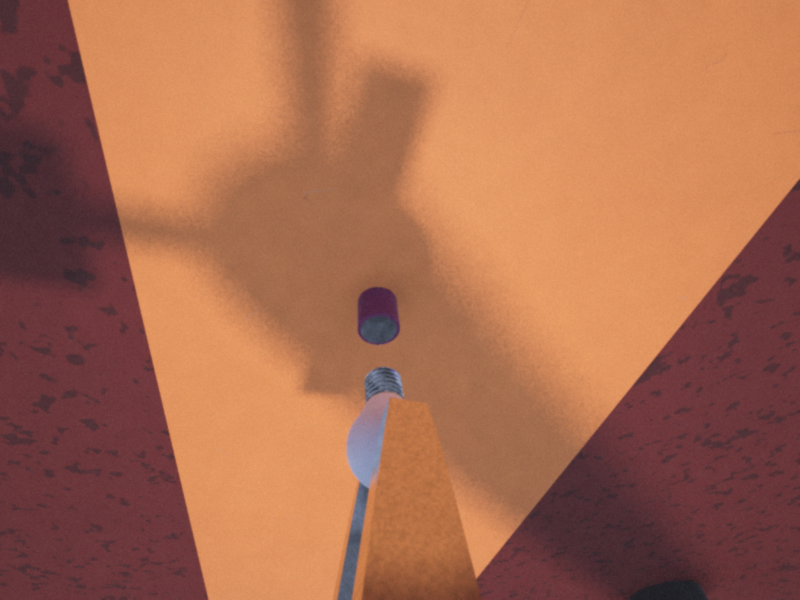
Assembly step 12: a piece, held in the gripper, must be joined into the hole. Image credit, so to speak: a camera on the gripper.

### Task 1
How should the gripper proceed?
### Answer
Swing the piece's tail end 6 degrees away from the viewer, pivoting on its leading end. Move the piece 1 mm toward the viewer. Then slide it straight in.
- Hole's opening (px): (378, 329)
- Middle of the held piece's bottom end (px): (382, 379)
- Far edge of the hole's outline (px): (379, 343)
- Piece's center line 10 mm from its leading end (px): (385, 402)
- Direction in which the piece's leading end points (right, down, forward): [-0.08, -0.53, 0.85]
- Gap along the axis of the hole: 23 mm
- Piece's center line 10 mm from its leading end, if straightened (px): (384, 404)
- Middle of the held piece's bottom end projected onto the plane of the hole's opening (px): (379, 331)
